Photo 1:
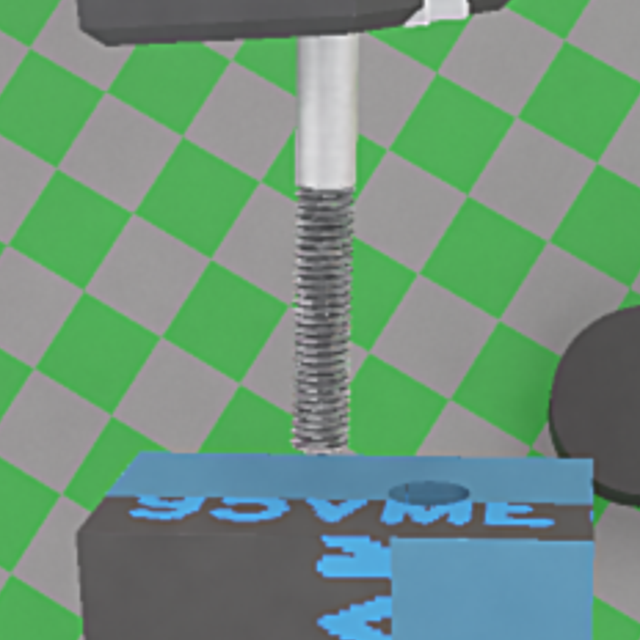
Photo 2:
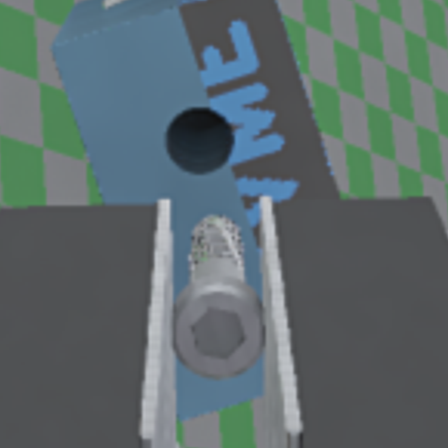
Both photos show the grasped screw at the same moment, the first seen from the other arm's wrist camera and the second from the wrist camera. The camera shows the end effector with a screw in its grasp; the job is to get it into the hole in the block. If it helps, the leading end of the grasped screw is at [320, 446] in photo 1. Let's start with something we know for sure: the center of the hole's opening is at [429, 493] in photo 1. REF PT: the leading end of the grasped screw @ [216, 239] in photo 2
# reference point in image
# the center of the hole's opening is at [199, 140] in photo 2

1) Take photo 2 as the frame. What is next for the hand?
Tilt the screw's rear end 3° down in the image, pivoting on its leading end. Move the screw 1.3 mm left and 7.4 mm up in the image. Then slide it straight in.
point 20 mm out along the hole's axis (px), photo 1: [427, 193]
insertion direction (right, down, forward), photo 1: [0.02, 0.93, 0.36]
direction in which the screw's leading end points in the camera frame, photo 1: [-0.03, 0.93, 0.38]
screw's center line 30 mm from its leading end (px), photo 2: [218, 321]
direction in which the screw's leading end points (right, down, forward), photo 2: [0.00, -0.11, 0.99]
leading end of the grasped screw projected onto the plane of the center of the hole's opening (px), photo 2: [216, 230]
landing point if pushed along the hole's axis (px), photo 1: [321, 486]
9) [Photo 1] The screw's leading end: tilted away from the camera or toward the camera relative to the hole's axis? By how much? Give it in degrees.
away, 1°
